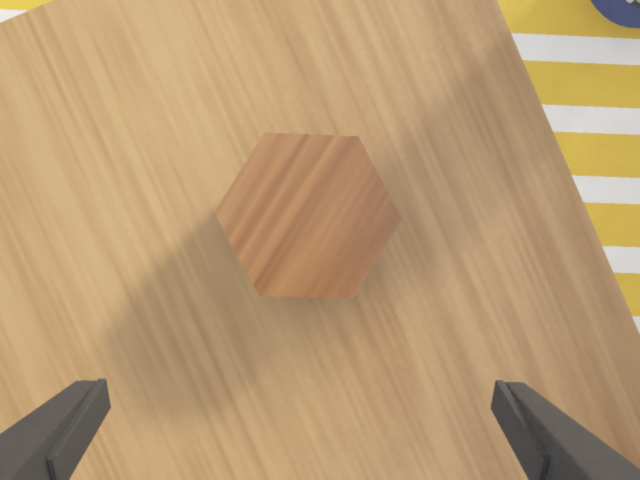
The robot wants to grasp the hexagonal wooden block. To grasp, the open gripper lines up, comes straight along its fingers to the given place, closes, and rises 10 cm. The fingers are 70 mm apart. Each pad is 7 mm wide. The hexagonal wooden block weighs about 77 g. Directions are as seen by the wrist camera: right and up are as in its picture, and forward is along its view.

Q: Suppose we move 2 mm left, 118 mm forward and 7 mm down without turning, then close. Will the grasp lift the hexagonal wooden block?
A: No.
